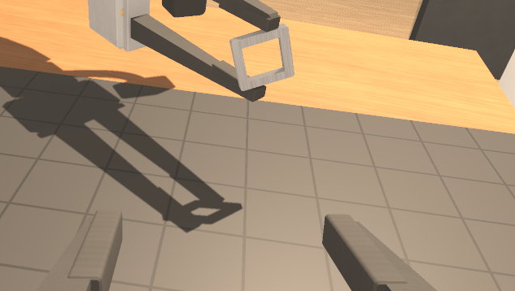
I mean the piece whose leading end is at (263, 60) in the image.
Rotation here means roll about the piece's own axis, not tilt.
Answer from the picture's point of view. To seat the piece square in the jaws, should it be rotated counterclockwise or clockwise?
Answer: Clockwise
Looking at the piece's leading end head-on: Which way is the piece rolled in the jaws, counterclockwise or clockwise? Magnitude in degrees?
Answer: Counterclockwise, 18 degrees
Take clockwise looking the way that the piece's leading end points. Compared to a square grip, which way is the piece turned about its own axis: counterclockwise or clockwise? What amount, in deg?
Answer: Clockwise, 18 degrees
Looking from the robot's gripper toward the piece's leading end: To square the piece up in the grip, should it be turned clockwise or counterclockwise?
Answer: Counterclockwise
